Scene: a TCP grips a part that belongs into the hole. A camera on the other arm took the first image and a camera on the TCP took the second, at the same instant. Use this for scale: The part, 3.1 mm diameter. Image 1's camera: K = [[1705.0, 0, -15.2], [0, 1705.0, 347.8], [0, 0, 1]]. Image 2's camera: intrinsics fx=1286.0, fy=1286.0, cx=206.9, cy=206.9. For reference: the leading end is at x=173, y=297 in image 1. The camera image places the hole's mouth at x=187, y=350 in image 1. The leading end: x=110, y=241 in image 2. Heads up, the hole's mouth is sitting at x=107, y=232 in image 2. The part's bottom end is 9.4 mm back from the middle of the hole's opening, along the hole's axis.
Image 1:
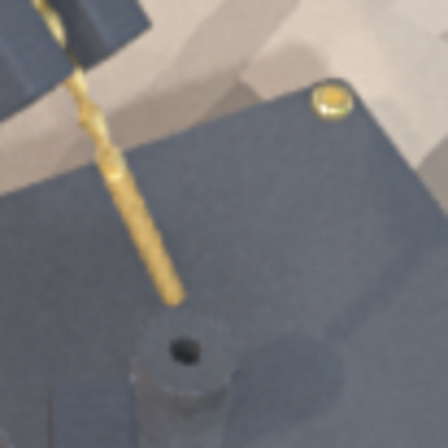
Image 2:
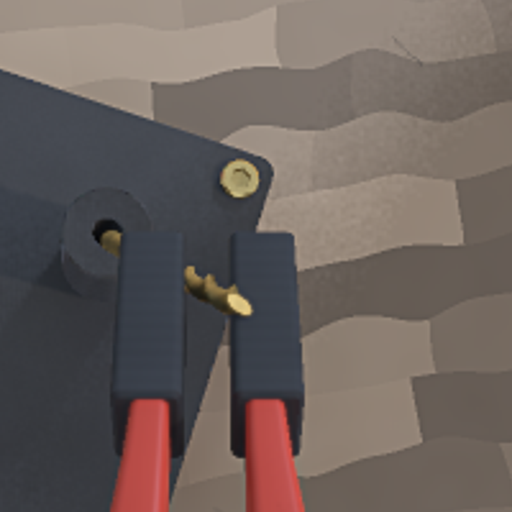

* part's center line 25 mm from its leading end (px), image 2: x=155, y=262
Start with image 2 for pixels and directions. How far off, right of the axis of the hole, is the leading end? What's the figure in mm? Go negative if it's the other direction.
0.4
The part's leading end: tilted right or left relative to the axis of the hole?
left
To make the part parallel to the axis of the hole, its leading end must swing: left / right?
right
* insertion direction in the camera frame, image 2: [-0.10, 0.23, 0.97]
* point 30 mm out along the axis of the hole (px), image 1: x=210, y=217
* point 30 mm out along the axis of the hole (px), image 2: x=112, y=183
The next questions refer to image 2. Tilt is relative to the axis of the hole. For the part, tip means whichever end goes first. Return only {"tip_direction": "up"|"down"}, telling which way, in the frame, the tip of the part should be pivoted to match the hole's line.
{"tip_direction": "down"}
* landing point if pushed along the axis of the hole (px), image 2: x=109, y=253
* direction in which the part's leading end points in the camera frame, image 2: [-0.30, -0.09, 0.95]
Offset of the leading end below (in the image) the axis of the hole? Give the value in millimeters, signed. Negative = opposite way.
3.4
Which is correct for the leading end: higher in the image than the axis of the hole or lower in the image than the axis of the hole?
lower
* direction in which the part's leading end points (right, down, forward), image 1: [0.36, 0.58, 0.73]
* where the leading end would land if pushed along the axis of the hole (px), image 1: x=167, y=336
